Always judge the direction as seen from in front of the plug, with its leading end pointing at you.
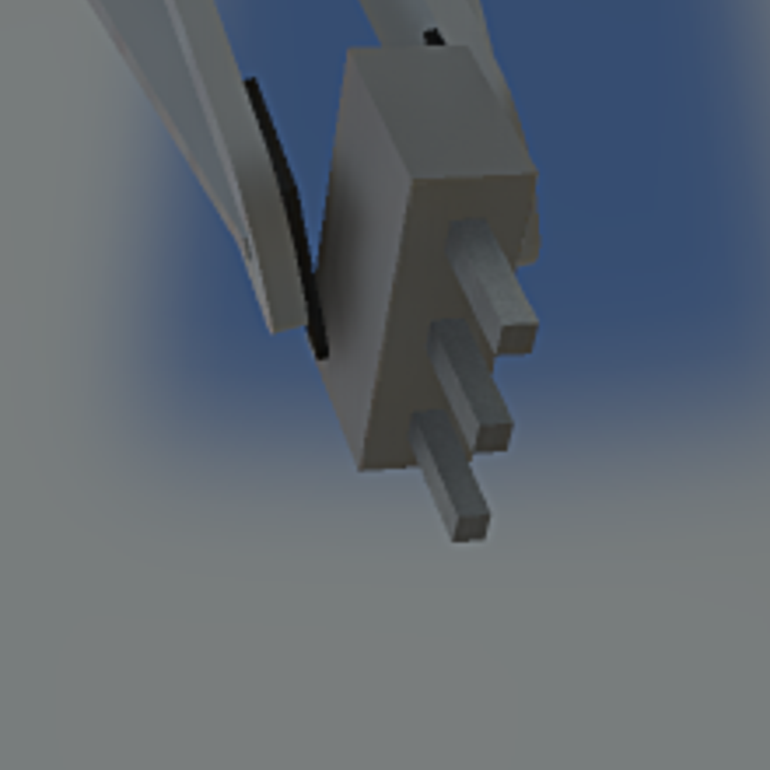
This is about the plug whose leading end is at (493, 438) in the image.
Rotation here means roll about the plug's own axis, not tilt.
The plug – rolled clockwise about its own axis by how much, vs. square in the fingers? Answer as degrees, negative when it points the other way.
16

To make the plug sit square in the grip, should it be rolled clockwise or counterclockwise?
Counterclockwise

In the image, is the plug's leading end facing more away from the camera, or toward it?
Toward
